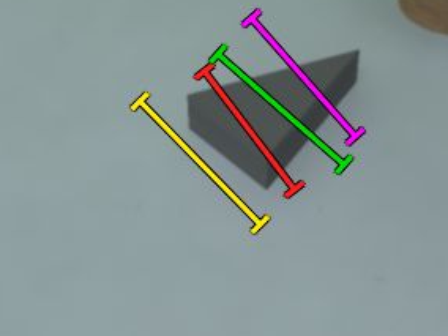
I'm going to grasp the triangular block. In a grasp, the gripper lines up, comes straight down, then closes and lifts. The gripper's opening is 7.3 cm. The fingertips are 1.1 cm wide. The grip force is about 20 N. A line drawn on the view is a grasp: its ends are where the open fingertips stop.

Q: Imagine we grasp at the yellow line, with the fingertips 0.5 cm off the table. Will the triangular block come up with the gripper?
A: No
